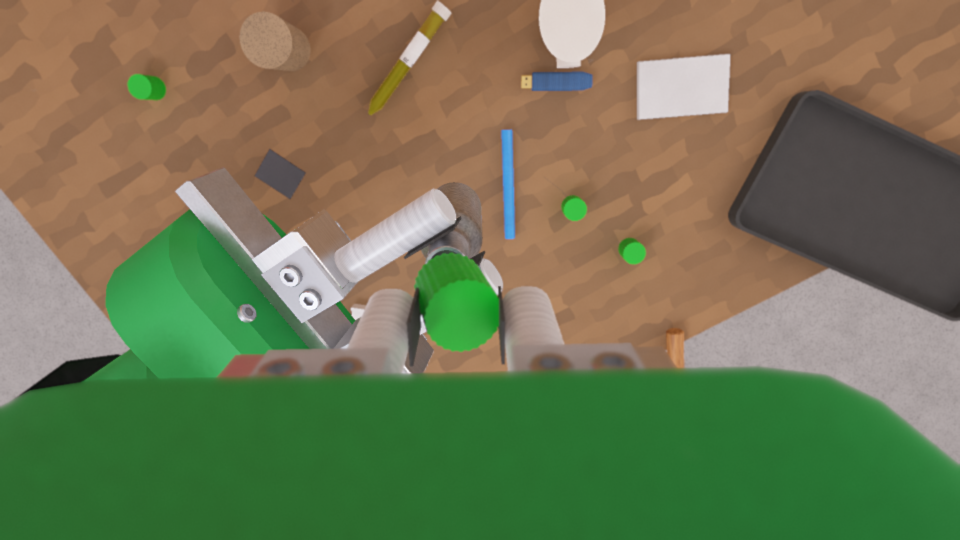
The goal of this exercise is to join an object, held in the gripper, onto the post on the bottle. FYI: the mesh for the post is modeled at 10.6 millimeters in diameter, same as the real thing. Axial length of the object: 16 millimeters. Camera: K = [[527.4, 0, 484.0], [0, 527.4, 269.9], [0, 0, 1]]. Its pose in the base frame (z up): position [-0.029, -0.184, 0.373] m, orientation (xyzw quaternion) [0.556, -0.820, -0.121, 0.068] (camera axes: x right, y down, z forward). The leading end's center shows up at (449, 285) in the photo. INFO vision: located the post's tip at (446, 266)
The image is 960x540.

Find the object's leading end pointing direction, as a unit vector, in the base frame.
[0.19, 0.21, -0.96]
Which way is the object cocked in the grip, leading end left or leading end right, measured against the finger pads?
left
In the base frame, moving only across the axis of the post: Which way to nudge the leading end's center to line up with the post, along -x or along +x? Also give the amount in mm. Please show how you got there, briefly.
Move right ≈ -1.2 mm, along [-0.50, -0.86, -0.05]
Move to the far side ≈ 0.3 mm, along [-0.86, 0.50, -0.08]
x: -1.2 × -0.5 + 0.3 × -0.86 = 0.3 mm
Answer: +x, 0.3 mm
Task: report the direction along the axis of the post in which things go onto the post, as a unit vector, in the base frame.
[0.10, 0.01, -1.00]
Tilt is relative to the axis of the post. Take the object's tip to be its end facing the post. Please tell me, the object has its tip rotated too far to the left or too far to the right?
Too far to the left.
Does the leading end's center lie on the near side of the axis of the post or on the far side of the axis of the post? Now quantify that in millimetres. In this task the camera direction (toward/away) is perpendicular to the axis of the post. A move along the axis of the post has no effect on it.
near side, 0.3 mm
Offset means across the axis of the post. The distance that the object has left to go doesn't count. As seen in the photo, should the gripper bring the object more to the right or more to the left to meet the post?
It should bring it more to the left.
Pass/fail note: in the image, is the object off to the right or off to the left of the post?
Off to the right
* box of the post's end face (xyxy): [425, 246, 468, 286]
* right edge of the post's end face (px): (467, 269)
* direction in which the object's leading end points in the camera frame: [-0.24, -0.36, 0.90]
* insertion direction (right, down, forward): [-0.02, -0.36, 0.93]
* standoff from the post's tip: 12.7 mm
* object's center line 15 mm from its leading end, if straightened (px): (445, 314)
